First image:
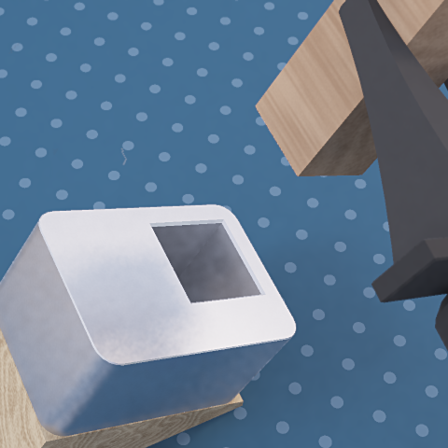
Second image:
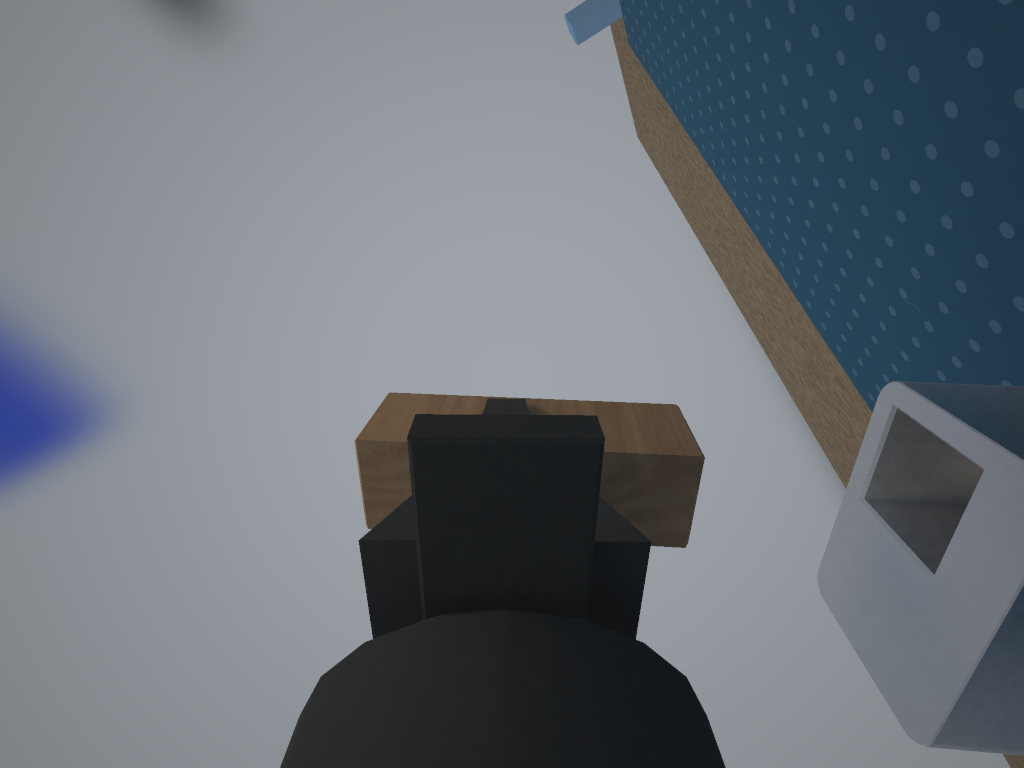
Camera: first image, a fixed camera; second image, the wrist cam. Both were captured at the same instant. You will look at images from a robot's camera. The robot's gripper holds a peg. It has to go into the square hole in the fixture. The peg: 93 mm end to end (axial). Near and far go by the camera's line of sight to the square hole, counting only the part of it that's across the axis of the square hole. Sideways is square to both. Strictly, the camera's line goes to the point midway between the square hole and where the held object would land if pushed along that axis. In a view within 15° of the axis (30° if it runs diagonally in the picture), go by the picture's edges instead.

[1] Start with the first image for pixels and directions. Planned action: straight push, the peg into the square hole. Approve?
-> Not yet. Move the peg 1 mm left. Then guide it straight in.
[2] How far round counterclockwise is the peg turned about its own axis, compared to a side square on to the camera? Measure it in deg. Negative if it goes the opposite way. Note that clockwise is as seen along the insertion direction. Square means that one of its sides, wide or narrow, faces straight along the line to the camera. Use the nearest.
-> -33
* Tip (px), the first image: [307, 142]
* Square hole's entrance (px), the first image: [208, 259]
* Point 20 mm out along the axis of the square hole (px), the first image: [235, 225]
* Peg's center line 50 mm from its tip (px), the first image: [396, 33]
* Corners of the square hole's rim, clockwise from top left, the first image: [152, 225], [223, 221], [262, 292], [191, 301]
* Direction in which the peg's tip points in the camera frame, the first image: [-0.49, 0.62, 0.61]
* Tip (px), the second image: [683, 472]
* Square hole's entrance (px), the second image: [911, 486]
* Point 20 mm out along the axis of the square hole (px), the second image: [839, 482]
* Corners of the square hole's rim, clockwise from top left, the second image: [894, 407], [979, 470], [930, 574], [861, 498]
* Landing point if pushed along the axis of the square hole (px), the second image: [914, 485]
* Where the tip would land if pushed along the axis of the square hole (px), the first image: [211, 261]
